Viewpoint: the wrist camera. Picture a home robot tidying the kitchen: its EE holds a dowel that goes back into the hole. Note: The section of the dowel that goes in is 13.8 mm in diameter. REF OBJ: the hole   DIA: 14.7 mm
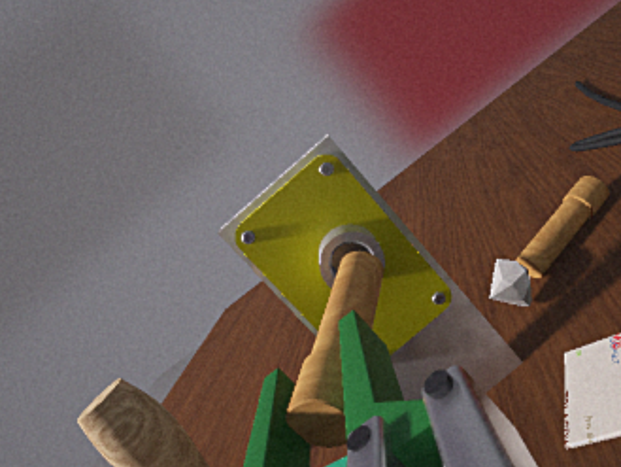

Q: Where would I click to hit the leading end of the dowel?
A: (361, 269)
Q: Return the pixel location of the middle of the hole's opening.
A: (352, 263)
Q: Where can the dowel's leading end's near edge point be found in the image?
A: (353, 251)
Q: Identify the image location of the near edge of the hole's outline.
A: (345, 244)
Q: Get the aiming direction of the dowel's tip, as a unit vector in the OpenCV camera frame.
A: [0.17, -0.53, 0.83]
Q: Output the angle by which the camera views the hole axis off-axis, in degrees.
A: 16°
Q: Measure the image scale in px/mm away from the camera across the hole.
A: 2.8
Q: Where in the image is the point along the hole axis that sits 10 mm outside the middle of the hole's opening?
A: (354, 271)
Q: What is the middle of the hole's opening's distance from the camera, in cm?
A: 18.3 cm
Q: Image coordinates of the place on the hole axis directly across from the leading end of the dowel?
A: (356, 277)
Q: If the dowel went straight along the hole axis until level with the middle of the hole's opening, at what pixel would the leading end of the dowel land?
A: (357, 255)
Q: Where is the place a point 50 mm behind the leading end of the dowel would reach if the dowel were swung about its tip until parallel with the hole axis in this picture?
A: (384, 331)
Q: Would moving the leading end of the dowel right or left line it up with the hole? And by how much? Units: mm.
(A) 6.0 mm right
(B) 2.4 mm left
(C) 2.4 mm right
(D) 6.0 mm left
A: B
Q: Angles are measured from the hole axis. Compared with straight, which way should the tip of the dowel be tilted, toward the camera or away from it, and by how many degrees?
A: Away from the camera, 16°
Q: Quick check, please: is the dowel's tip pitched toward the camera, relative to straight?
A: Yes
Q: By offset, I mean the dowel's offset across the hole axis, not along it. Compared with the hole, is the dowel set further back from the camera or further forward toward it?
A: Further forward
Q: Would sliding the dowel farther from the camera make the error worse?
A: No
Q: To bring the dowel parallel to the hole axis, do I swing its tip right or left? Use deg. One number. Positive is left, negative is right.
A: +20
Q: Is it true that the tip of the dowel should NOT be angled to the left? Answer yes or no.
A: no
